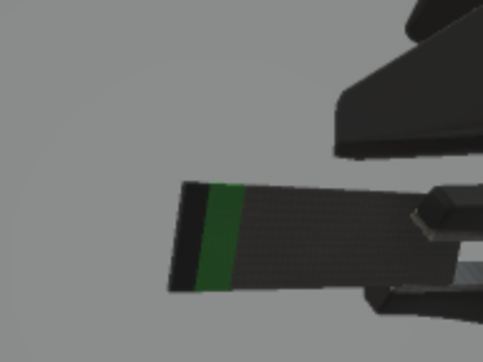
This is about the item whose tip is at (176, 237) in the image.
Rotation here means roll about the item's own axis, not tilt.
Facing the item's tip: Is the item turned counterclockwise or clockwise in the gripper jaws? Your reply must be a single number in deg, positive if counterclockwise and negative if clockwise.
29
